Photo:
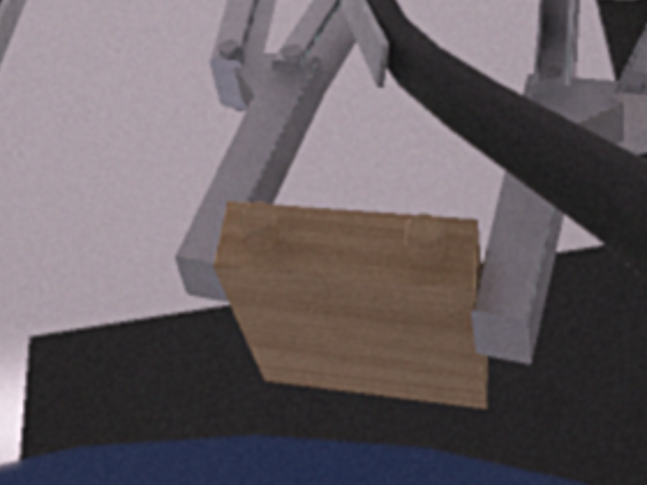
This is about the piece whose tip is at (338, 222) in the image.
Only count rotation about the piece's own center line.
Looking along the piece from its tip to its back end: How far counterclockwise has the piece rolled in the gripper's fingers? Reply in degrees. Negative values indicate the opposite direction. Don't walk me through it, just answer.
7

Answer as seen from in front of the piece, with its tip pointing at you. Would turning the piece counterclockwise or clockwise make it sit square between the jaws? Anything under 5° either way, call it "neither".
clockwise

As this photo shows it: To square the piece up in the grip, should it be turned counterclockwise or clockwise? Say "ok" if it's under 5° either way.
clockwise
